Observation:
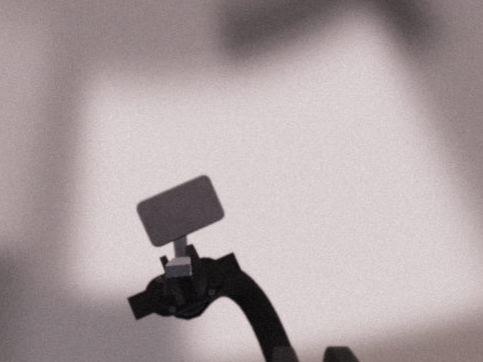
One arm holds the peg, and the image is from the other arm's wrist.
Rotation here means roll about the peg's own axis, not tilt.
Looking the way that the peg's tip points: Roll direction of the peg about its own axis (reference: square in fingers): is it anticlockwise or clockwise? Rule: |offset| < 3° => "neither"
Anticlockwise
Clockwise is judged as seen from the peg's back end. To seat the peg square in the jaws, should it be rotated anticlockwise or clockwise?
Clockwise
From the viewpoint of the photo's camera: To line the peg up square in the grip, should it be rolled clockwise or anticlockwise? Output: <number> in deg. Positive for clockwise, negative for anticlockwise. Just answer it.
-18
